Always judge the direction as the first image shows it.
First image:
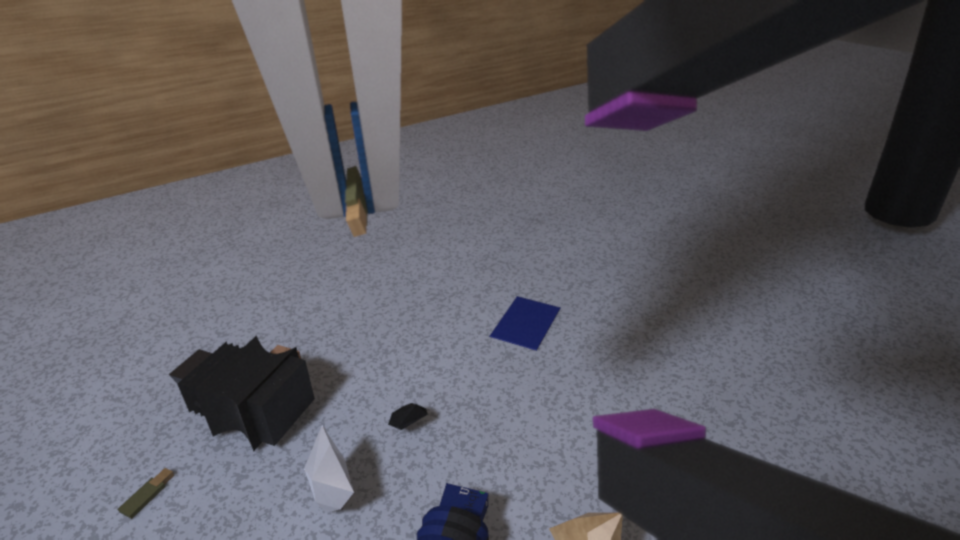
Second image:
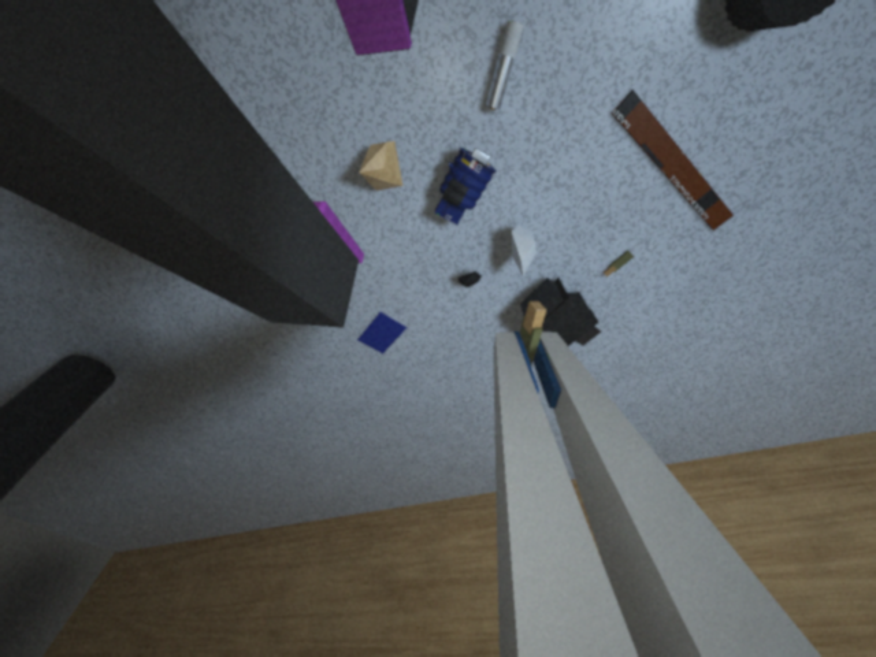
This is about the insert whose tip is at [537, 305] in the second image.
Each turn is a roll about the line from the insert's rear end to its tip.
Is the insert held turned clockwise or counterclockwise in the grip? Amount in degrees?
12° counterclockwise
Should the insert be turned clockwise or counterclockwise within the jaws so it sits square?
Clockwise
